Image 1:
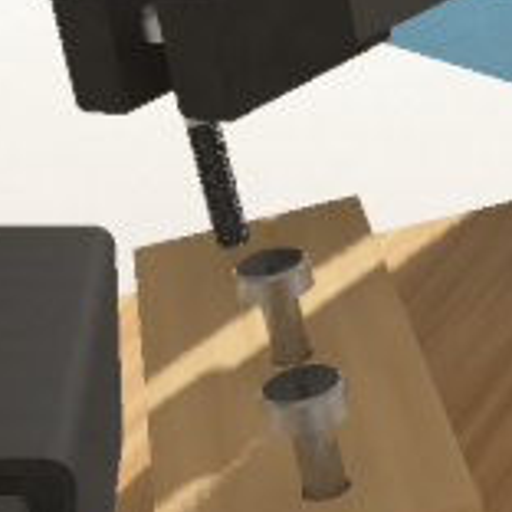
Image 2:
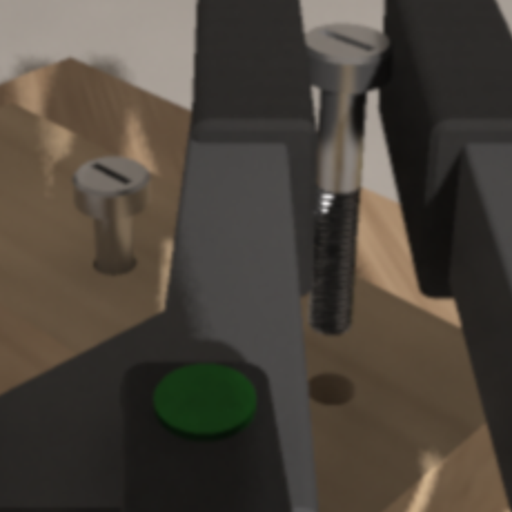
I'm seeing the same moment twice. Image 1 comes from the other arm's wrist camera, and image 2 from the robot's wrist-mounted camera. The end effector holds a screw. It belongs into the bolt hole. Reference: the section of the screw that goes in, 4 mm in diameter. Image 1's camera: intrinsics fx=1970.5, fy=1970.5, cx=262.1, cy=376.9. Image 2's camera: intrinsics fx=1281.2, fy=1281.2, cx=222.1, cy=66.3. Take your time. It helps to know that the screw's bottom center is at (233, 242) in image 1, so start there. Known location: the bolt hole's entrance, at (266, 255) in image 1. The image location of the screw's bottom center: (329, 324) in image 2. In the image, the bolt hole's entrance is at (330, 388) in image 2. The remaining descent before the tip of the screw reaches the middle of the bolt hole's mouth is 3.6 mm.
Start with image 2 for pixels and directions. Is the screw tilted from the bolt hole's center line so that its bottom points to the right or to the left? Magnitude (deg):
left, 1°
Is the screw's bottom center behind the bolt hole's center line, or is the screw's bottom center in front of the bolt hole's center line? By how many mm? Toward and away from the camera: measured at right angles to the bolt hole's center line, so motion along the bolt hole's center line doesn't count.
behind, 4.5 mm
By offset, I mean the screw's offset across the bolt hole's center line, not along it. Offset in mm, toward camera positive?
-4.5 mm
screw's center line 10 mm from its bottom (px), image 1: (211, 158)
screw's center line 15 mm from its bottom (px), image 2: (338, 177)
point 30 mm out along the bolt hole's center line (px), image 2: (344, 77)
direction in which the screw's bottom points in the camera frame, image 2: [-0.01, 0.91, 0.42]
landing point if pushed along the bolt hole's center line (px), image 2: (328, 356)
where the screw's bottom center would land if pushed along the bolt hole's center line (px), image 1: (240, 271)
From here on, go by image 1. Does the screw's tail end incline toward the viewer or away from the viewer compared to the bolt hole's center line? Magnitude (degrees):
away, 1°
